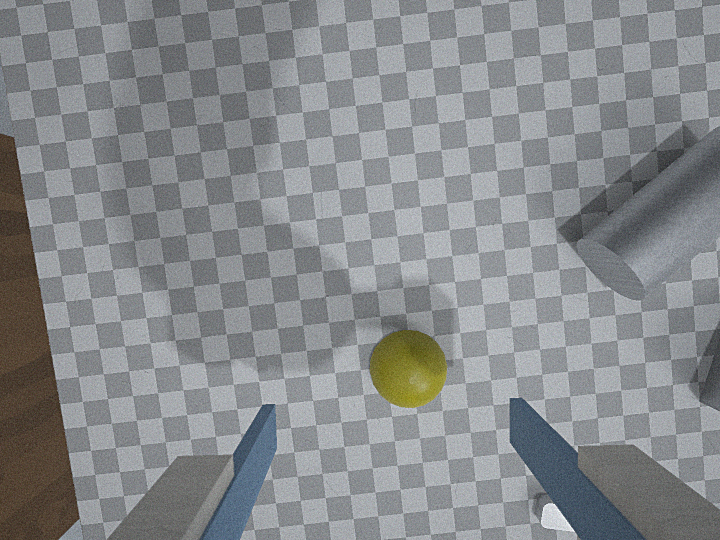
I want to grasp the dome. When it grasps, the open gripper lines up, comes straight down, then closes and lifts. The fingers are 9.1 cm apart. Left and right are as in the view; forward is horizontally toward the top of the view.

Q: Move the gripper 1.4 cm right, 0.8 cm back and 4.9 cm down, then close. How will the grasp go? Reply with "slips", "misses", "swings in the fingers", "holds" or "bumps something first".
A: slips

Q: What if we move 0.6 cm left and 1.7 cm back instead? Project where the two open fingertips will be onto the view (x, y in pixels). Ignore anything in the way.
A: (262, 467) and (493, 461)

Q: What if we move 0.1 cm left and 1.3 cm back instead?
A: (275, 456) and (506, 450)

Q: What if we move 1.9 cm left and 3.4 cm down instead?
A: (250, 393) and (442, 388)

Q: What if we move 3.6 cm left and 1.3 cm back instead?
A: (185, 458) and (416, 452)
